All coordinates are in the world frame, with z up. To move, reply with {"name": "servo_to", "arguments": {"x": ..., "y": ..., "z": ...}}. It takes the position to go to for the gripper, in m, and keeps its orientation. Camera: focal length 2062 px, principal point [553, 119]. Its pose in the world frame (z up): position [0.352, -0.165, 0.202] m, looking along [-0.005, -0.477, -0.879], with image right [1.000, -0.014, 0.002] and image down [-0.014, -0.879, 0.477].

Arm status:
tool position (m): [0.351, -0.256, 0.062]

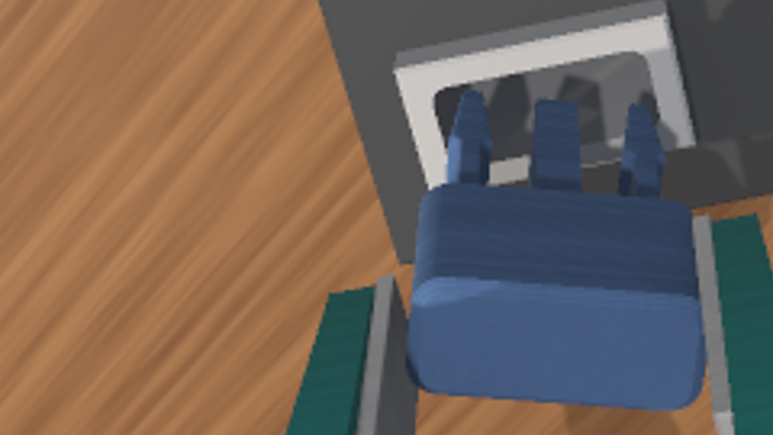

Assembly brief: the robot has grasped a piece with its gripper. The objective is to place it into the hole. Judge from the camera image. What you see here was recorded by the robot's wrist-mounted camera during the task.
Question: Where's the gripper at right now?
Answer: [0.351, -0.256, 0.062]
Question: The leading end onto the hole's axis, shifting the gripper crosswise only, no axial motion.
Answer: {"name": "servo_to", "arguments": {"x": 0.350, "y": -0.254, "z": 0.062}}
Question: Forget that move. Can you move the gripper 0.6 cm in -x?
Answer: {"name": "servo_to", "arguments": {"x": 0.345, "y": -0.256, "z": 0.062}}
